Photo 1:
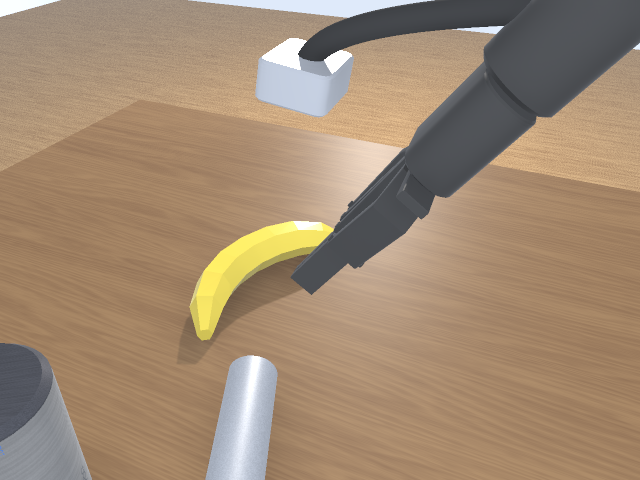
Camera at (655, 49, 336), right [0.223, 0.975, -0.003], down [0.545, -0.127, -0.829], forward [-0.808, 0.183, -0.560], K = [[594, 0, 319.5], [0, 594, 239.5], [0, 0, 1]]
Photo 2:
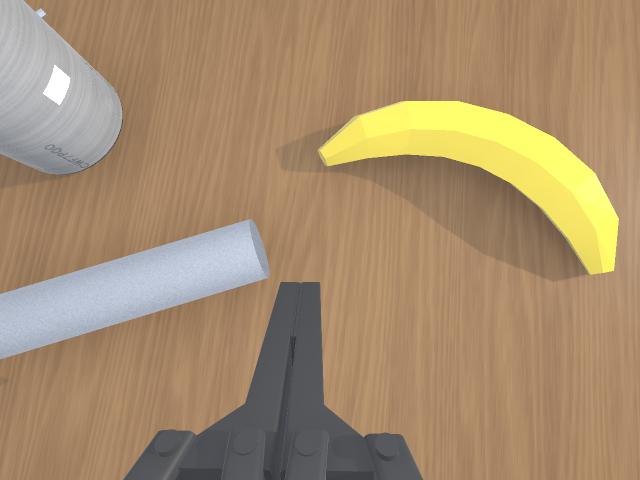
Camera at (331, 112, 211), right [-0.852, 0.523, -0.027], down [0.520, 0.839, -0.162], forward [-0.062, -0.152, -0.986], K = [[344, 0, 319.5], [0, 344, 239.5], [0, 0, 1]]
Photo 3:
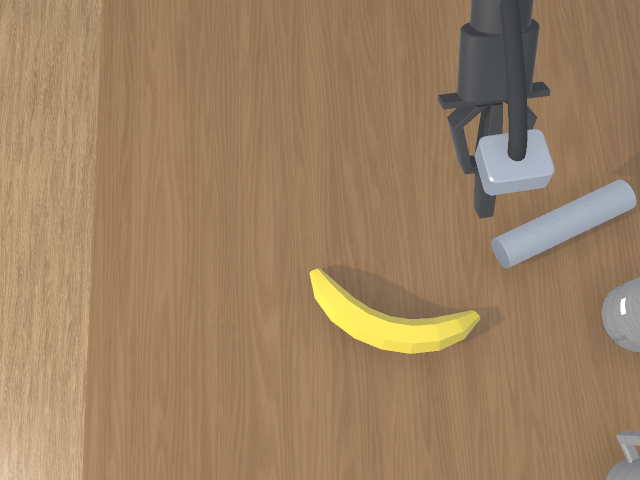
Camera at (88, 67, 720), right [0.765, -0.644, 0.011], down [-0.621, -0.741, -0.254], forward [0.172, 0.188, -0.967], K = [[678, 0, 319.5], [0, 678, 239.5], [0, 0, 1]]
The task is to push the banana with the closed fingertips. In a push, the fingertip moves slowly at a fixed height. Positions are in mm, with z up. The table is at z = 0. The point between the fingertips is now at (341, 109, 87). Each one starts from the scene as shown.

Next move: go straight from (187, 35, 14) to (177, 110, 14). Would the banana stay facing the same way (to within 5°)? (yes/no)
no

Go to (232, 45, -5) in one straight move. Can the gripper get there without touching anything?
No

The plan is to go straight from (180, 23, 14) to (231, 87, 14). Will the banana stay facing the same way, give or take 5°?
No.

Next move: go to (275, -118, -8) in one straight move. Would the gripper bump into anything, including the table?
Yes
